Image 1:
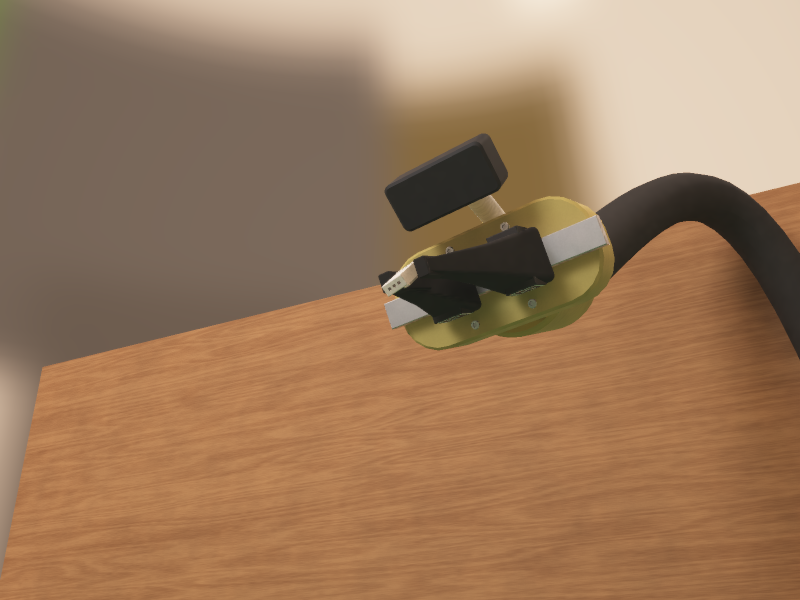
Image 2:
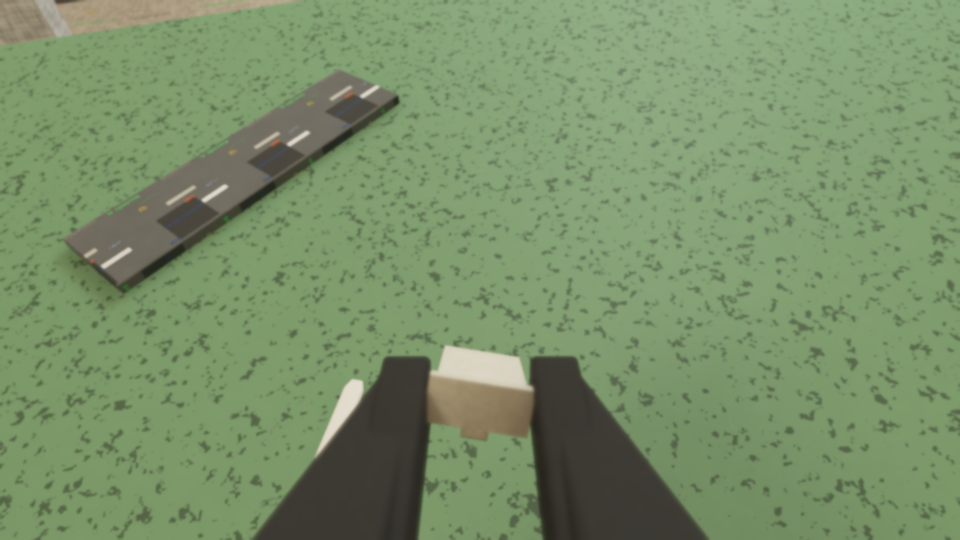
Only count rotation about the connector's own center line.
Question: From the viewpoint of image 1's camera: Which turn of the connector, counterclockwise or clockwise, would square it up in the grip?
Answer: clockwise

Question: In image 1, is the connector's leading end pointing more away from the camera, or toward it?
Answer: toward

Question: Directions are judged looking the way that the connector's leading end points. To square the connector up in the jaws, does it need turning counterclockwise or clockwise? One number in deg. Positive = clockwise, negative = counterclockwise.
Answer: -9

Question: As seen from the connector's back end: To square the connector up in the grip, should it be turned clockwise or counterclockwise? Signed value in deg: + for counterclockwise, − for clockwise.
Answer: 9

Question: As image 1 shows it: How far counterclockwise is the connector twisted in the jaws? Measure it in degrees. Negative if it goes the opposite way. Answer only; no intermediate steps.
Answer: 9
